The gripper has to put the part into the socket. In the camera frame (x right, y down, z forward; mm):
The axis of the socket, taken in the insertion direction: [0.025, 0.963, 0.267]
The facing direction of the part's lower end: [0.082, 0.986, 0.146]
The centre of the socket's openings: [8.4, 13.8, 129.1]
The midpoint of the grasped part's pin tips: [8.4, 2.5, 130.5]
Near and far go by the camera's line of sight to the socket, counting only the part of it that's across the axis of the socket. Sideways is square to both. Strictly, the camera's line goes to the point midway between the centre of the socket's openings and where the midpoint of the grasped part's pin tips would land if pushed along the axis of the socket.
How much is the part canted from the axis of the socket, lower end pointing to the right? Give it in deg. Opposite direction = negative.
3.7

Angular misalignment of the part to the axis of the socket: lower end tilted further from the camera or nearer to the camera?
Nearer

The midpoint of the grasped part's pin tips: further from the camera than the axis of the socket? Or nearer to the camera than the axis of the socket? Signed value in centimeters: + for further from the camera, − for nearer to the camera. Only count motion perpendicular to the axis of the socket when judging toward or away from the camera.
0.44
